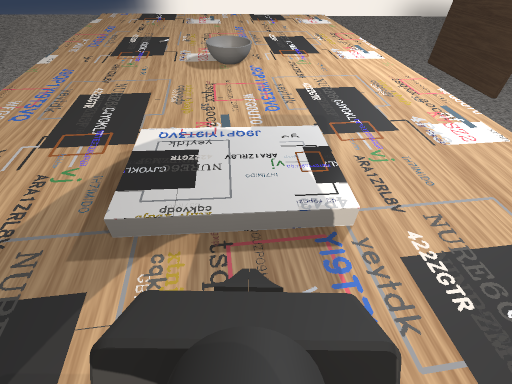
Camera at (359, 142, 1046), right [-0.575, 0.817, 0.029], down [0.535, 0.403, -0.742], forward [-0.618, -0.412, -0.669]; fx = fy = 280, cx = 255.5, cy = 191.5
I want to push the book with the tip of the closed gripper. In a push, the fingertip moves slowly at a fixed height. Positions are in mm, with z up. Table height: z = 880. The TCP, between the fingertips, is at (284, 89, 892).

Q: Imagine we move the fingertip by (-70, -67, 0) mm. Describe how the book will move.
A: It slides along with almost no turn.

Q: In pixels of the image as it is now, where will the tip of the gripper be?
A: (235, 177)

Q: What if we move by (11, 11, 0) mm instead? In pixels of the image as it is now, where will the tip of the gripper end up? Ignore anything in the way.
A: (253, 301)
